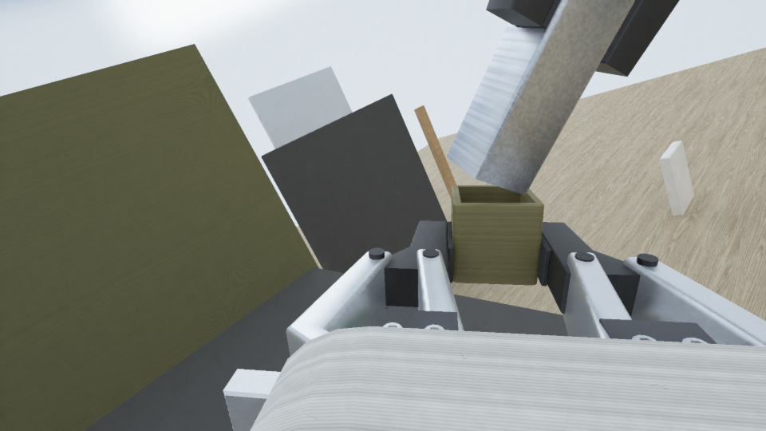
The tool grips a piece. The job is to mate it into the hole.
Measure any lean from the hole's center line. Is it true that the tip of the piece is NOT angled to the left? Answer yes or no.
no
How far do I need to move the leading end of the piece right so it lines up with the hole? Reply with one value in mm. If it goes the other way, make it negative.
3.0
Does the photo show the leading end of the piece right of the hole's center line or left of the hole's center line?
Left
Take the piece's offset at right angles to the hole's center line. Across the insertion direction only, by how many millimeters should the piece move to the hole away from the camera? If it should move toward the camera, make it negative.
+6.2 mm
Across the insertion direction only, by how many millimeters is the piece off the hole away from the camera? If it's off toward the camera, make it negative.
-6.2 mm
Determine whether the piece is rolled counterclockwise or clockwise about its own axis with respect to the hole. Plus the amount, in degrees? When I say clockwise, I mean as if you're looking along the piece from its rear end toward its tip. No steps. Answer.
Counterclockwise, 25 deg
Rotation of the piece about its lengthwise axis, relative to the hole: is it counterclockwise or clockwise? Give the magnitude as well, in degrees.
Counterclockwise, 25 deg
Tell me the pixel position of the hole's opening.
[493, 193]
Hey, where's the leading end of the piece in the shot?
[484, 175]
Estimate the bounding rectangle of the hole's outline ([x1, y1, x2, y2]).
[457, 186, 536, 202]
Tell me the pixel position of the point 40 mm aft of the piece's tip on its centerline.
[551, 43]
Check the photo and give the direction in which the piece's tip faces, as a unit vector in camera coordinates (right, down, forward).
[-0.37, 0.86, 0.34]
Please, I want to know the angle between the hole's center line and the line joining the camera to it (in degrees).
76 deg
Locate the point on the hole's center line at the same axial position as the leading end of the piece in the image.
[494, 171]
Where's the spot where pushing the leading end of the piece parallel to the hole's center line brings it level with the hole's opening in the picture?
[483, 198]
